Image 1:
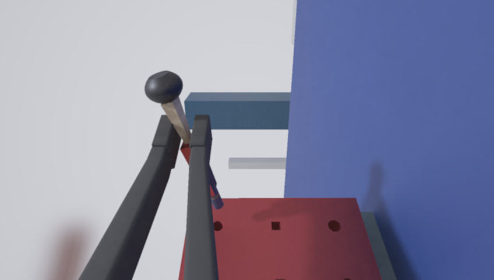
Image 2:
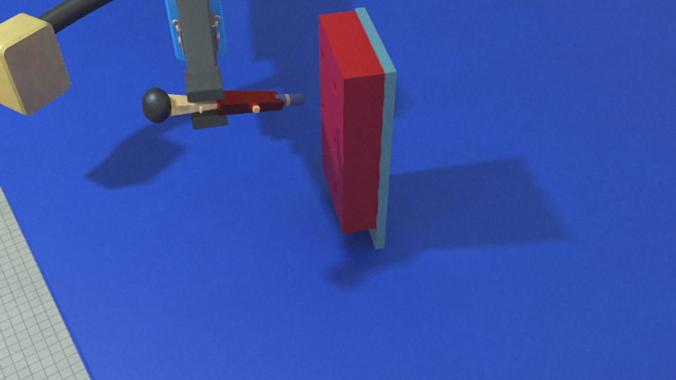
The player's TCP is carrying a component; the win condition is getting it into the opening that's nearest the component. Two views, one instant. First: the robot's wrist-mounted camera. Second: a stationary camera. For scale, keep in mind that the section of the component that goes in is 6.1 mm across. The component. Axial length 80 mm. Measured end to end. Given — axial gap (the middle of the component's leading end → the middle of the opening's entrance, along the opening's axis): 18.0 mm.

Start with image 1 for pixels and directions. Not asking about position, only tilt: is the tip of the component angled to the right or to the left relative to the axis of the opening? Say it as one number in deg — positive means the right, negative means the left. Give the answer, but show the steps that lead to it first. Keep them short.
Tip at (219, 205)
50 mm back along its center line: (185, 134)
If it were straight, that would be at (210, 147)
The difference has a component of 23.2 px to the left
At about 2.22 px/mm, that's 23.2 / 2.22 = 10.5 mm
Its tail end leans asin(10.5 / 50) = 12° that way, so its tip points to the right
=> 12
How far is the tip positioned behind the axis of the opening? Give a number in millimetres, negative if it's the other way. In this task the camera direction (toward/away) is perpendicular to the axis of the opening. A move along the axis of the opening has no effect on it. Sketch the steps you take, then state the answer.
Image 1: tip at (219, 205), opening at (217, 225)
Image 2: tip at (302, 99), opening at (335, 88)
Let g be the gap along the axis, d the offset away from image 1's camera, and s the offset to the right in image 1
s ≈ 2.5 mm
In image 1 it looks 10.7 mm out along the axis: 0.45 g + 0.89 d - 0.01 s = 10.7
In image 2 it looks 17.5 mm out along the axis: 0.99 g - 0.16 d + 0.07 s = 17.5
Solving: g = 18.0 mm, d = 3.0 mm
=> 3.0
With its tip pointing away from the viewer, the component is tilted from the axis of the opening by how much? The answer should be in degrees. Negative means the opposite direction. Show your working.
If it were straight, the component would be seen about 31° from end-on
It's seen about 48° from end-on
Its tail end leans 48 - 31 = 17° away from the viewer, so its tip points toward the viewer
=> -17
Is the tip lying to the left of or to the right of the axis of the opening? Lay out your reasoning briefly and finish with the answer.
Tip at (219, 205), opening at (217, 225)
Gap along the axis ≈ 18.0 mm
Pushed straight in, it lands at (221, 220)
Its miss has a component of 4.2 px to the right
Scale that way ≈ 1.64 px/mm
Offset = 4.2 / 1.64 = 2.6 mm
=> right
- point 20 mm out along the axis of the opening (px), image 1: (214, 209)
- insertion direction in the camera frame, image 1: [0.00, 0.69, 0.72]
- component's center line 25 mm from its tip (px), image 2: (256, 101)
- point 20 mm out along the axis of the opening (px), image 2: (297, 93)
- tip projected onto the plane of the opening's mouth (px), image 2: (336, 95)
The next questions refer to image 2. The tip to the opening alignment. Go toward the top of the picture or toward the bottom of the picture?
up
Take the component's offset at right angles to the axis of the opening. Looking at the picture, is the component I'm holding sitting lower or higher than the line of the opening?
lower
